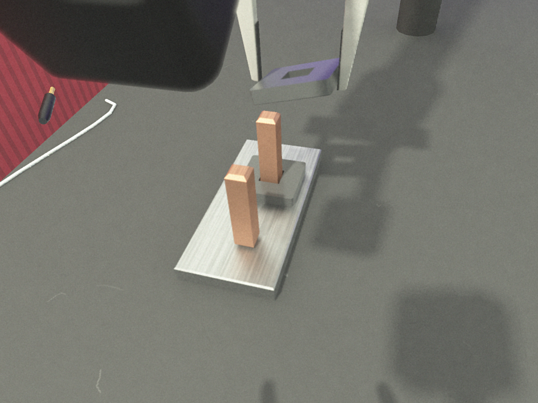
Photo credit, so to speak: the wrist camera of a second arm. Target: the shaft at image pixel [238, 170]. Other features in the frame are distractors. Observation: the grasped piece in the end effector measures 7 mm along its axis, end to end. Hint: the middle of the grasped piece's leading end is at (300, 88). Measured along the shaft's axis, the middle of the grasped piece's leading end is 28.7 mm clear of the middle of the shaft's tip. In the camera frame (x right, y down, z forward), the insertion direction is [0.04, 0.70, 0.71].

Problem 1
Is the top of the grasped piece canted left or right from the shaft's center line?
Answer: Left
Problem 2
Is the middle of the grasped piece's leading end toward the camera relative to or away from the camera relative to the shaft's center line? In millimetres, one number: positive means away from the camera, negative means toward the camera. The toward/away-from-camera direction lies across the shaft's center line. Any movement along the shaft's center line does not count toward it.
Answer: 24.9
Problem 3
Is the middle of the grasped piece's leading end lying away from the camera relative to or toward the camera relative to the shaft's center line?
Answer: Away
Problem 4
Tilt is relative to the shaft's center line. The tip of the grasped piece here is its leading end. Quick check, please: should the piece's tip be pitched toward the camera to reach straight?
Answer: No
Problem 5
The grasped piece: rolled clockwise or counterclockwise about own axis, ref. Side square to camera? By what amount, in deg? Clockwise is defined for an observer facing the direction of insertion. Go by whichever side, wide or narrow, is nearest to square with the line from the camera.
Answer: 18° clockwise
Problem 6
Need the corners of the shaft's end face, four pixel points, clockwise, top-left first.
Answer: (233, 164), (248, 166), (243, 176), (228, 173)
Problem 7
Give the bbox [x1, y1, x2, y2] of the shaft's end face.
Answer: [228, 164, 248, 176]
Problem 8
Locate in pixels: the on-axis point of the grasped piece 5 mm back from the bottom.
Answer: (298, 77)
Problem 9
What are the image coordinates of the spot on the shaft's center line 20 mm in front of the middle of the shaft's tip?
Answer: (234, 135)
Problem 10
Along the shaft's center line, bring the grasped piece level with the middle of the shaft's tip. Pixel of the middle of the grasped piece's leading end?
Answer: (300, 137)
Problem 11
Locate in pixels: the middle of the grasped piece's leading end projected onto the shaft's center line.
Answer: (232, 119)
